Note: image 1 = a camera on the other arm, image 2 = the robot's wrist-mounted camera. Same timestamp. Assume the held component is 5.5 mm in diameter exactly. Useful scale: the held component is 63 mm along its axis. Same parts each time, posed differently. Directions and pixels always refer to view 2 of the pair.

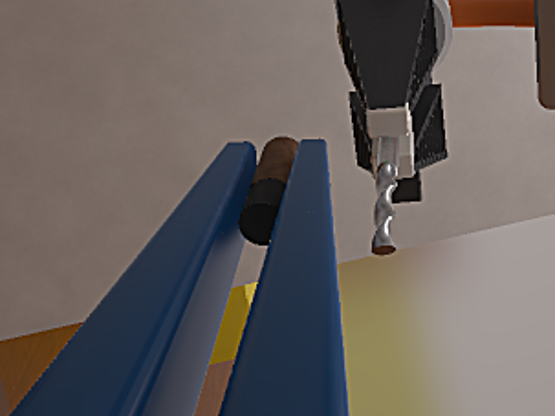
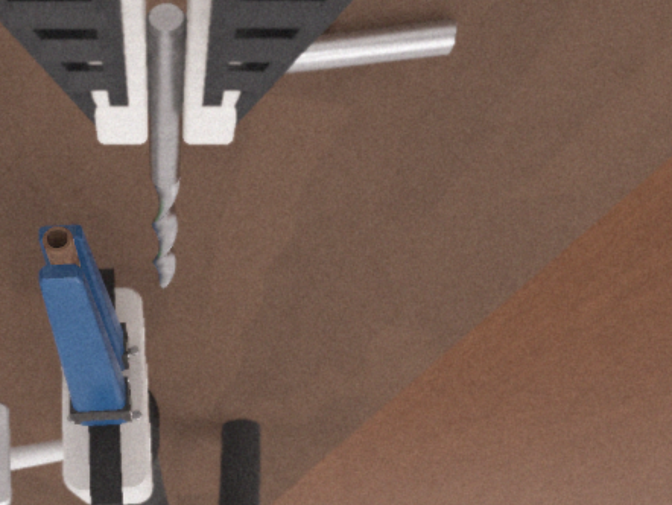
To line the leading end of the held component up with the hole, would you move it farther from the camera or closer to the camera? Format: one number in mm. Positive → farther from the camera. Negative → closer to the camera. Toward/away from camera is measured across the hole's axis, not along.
21.9
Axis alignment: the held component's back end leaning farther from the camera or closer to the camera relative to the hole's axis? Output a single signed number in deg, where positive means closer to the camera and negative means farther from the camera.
0
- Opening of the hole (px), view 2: [57, 238]
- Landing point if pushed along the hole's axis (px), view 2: [163, 294]
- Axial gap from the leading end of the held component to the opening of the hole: 8.3 mm

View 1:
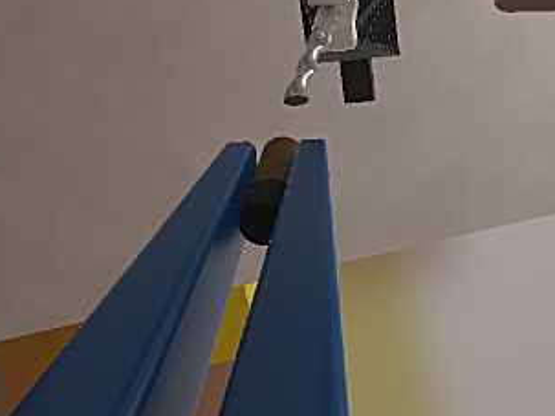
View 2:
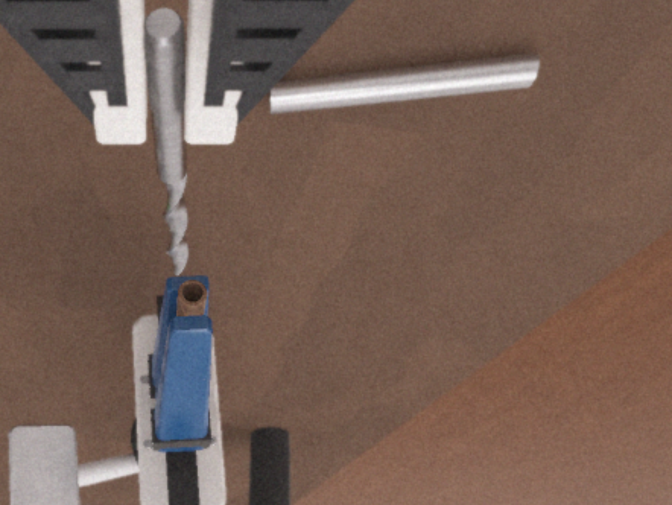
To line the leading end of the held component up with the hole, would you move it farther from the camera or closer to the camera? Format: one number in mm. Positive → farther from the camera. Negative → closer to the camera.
1.5
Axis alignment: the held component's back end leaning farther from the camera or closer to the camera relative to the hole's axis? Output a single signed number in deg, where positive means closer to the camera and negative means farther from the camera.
4
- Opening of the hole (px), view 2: [192, 292]
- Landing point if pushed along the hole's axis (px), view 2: [176, 296]
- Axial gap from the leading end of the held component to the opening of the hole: 15.4 mm

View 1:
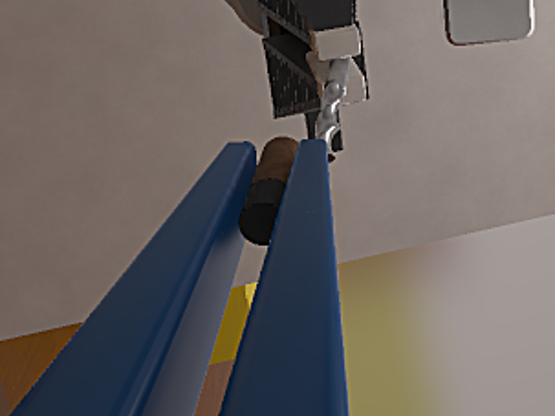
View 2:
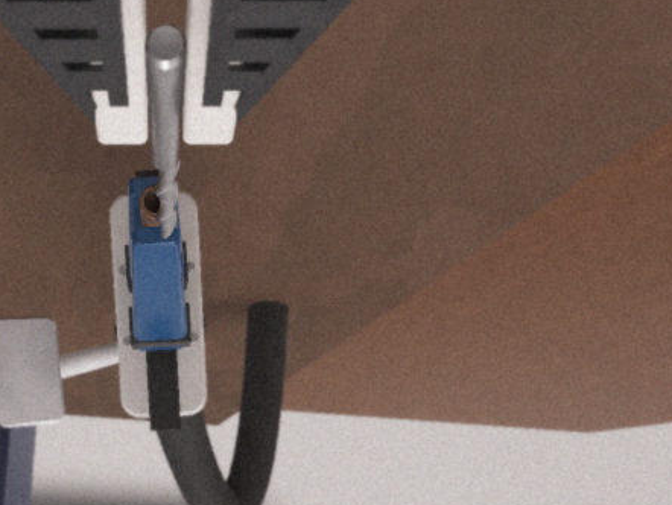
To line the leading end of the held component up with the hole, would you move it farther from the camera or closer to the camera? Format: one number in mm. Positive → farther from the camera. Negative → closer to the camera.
7.2
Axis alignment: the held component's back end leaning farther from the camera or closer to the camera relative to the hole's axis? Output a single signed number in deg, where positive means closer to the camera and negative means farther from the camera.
0
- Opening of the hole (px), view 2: [155, 201]
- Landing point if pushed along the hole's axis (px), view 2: [165, 229]
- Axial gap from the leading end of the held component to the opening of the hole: 1.6 mm

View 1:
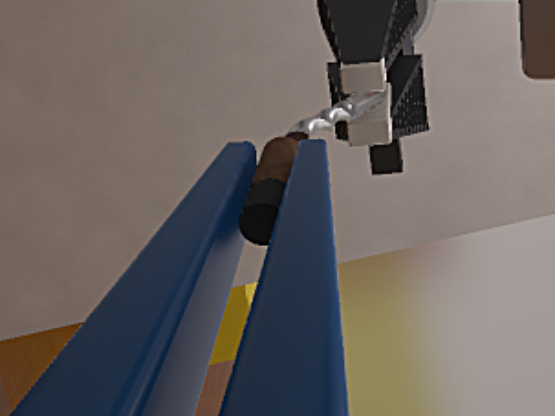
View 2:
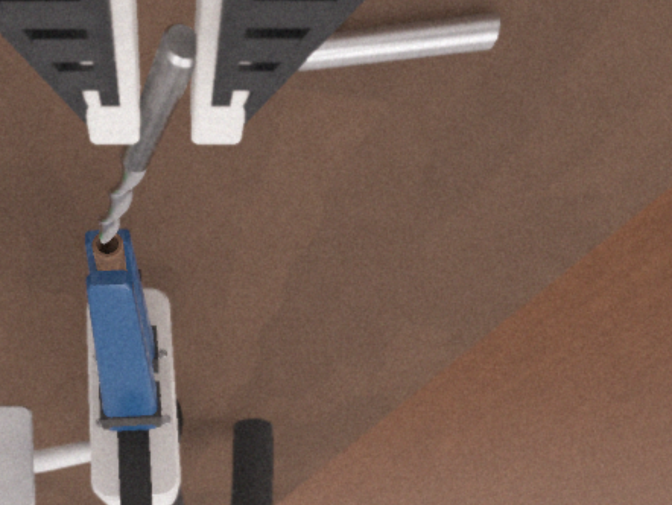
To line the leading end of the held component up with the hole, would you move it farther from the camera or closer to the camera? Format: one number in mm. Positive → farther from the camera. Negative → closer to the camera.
1.6
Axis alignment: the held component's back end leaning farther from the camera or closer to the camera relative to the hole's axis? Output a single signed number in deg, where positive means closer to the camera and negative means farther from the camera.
16
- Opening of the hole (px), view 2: [107, 244]
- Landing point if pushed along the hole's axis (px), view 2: [107, 249]
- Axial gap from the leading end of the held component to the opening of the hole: 7.1 mm
